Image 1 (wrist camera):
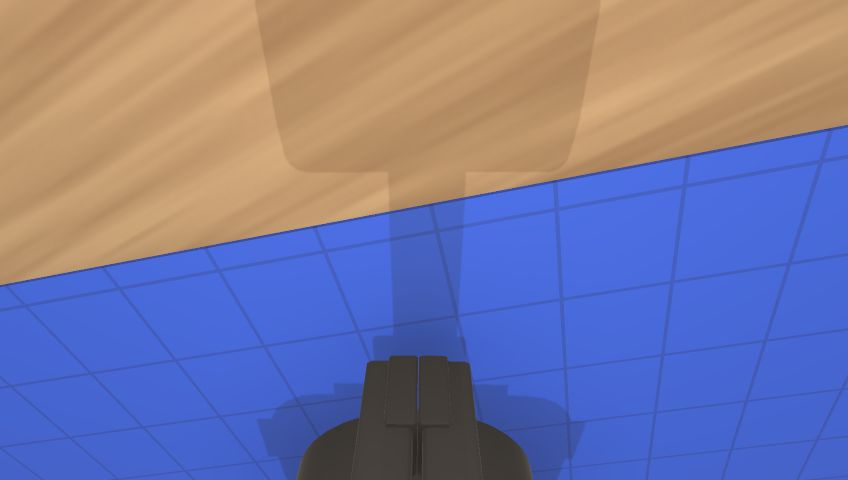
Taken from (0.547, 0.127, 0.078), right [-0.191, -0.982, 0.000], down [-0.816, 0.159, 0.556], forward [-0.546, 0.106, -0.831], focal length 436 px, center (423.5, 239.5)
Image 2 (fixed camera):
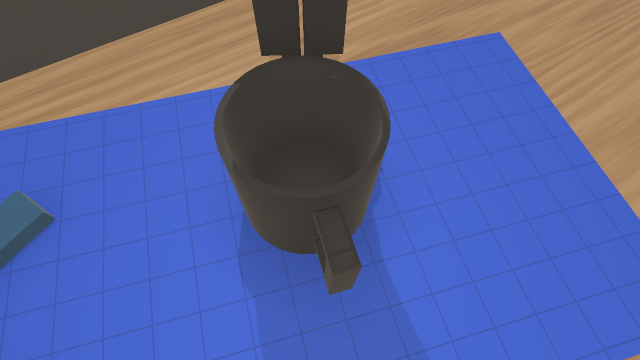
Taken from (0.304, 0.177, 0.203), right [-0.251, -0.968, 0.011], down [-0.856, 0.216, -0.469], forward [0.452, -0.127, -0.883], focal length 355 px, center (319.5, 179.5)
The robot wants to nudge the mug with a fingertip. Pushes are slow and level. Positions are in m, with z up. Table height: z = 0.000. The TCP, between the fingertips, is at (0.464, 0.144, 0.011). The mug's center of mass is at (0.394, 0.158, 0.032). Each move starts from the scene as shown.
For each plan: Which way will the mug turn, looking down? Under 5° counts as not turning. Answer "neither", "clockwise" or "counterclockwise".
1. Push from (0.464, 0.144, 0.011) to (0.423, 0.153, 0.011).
neither
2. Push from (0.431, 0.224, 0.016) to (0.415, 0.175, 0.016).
clockwise
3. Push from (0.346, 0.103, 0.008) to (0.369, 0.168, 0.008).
clockwise
